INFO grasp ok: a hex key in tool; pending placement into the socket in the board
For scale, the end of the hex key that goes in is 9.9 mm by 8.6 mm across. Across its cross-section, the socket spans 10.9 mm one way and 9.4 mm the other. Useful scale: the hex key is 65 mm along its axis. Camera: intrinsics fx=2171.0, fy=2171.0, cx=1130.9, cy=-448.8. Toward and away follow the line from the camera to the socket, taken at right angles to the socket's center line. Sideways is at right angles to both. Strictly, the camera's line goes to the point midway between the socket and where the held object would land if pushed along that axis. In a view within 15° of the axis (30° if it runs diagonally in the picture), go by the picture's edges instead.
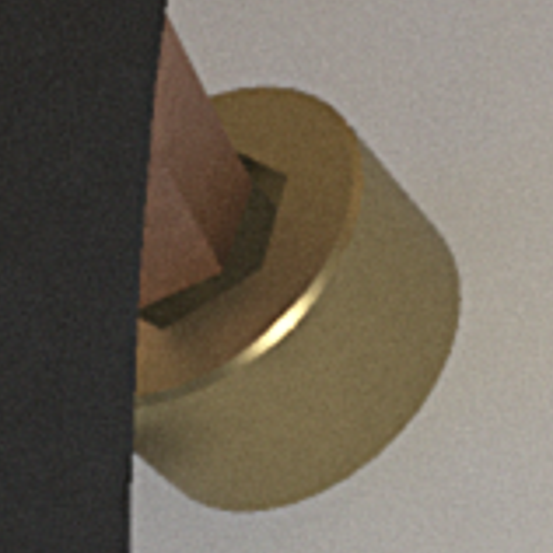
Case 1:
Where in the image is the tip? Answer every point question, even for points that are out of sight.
[158, 232]

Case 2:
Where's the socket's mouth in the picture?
[191, 233]

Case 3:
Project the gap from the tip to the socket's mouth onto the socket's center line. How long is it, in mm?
1.8 mm

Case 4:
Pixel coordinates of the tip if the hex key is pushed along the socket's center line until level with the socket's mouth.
[176, 249]

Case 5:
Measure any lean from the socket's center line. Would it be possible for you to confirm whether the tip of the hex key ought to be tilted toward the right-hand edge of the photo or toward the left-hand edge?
It ought to be tilted toward the right-hand edge.

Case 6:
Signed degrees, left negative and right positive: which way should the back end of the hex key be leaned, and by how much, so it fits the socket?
-8°

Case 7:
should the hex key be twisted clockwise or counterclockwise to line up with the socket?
counterclockwise

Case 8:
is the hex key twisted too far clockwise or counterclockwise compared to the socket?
clockwise
